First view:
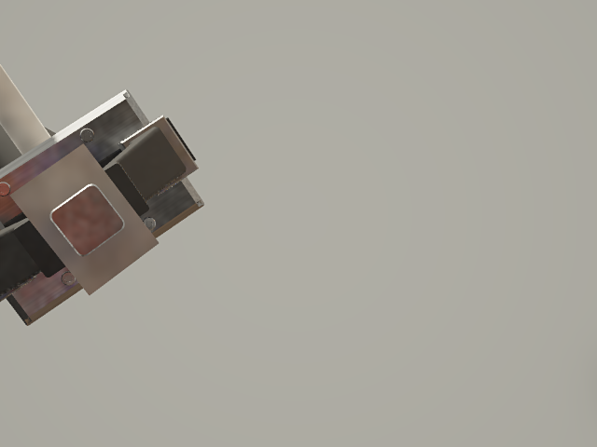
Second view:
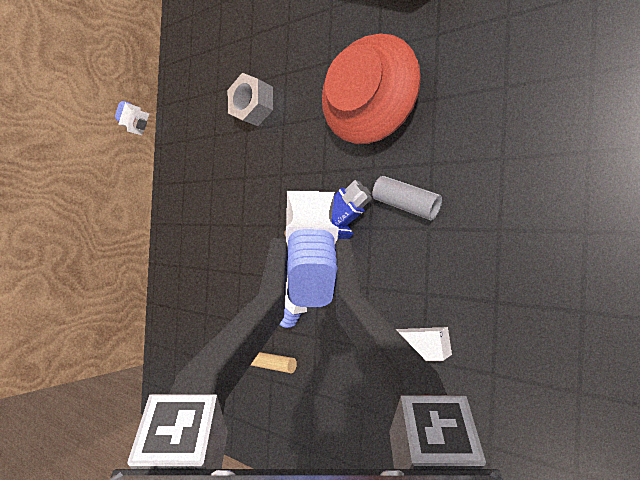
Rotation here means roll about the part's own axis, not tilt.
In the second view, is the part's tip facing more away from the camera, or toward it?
Away

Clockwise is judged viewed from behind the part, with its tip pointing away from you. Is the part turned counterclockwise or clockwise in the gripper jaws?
Clockwise

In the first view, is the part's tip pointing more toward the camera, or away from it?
Toward
